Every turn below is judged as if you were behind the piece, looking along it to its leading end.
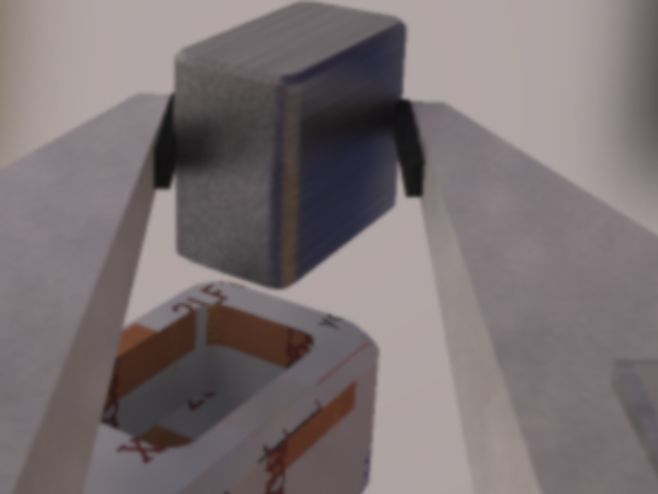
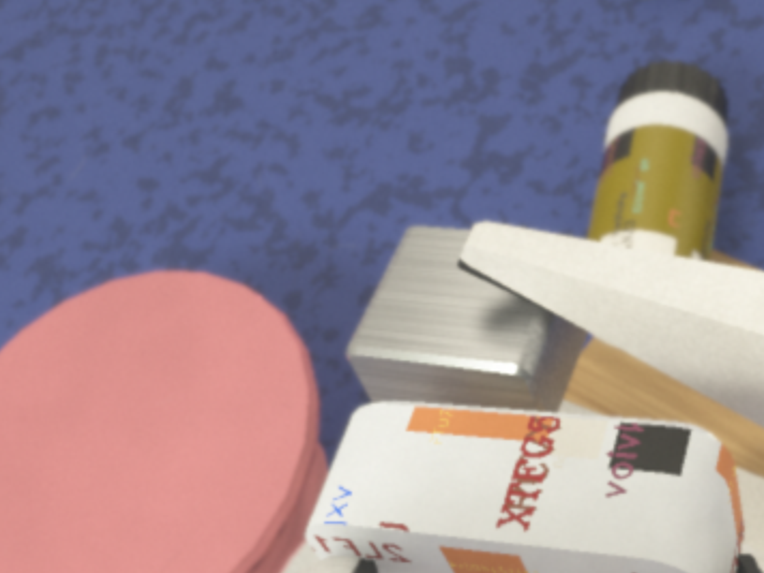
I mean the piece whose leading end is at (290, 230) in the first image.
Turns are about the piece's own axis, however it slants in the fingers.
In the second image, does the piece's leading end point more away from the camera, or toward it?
Toward

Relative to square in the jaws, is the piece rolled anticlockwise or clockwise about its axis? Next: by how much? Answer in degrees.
Clockwise, 31°
